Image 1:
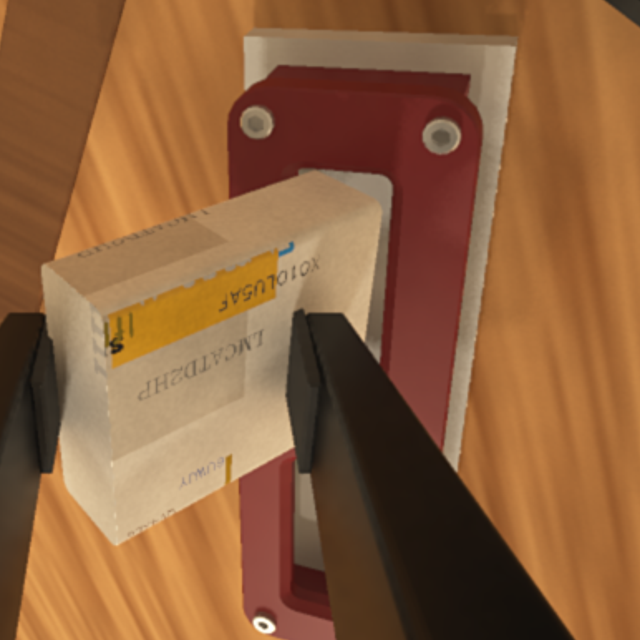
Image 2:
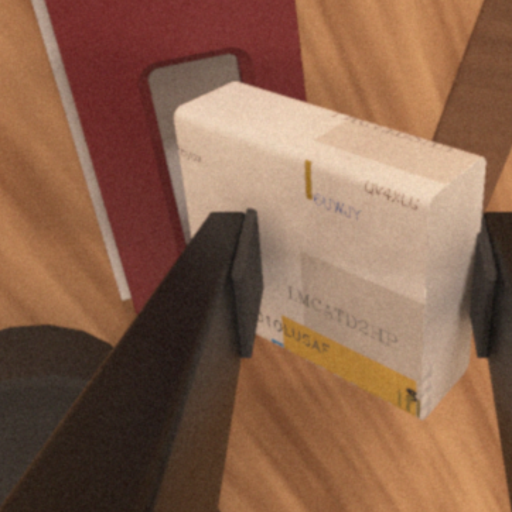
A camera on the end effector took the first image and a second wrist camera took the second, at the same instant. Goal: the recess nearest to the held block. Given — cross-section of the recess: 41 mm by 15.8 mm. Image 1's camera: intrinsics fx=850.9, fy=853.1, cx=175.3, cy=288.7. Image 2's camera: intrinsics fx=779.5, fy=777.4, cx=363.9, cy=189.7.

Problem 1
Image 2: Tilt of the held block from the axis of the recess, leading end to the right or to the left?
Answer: Left
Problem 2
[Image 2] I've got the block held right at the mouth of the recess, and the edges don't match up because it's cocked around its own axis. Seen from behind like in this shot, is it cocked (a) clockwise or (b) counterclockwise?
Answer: a
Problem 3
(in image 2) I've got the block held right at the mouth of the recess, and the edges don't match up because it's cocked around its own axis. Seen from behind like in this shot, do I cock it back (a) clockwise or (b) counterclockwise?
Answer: b
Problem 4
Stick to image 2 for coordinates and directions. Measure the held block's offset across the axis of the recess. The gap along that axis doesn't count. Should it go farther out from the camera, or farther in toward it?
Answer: Farther in toward the camera, 2.0 mm.
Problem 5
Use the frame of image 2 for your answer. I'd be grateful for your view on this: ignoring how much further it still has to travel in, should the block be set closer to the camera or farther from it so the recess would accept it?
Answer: closer
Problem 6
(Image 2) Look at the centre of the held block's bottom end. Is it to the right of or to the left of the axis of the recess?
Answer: Left
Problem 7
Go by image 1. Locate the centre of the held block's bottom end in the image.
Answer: [332, 297]
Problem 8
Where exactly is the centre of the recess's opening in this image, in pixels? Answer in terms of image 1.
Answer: [335, 288]
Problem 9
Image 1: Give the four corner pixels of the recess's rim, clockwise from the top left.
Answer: [290, 171], [390, 181], [375, 394], [289, 378]
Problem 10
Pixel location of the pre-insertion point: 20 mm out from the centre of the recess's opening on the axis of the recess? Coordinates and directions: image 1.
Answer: [306, 354]
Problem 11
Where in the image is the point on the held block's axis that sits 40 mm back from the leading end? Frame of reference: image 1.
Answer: [125, 392]
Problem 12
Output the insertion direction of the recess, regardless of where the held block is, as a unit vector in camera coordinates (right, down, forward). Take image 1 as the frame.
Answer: [0.37, -0.49, 0.79]
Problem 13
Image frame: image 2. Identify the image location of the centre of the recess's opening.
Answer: [215, 169]
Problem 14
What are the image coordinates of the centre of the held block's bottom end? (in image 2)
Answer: [220, 198]
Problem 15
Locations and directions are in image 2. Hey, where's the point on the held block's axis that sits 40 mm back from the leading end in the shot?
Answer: [410, 278]
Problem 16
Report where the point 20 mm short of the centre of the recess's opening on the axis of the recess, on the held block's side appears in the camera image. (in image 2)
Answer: [242, 226]
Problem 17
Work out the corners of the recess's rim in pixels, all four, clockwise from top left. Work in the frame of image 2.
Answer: [147, 75], [241, 56], [271, 248], [192, 270]
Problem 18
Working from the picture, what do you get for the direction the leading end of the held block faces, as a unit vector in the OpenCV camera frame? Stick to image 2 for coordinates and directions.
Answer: [-0.81, -0.29, 0.51]
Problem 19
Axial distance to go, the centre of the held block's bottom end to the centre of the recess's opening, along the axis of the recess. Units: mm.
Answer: 6.5 mm
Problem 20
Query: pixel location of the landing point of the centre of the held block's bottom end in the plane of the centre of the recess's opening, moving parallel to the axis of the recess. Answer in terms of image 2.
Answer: [212, 181]
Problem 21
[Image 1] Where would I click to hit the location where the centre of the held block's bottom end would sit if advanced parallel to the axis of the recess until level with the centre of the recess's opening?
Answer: [341, 278]
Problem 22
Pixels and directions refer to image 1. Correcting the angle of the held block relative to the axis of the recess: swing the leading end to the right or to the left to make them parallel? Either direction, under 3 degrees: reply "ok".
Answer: Left
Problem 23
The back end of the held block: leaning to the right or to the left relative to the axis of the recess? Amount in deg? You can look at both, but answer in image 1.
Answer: Left, 31 degrees
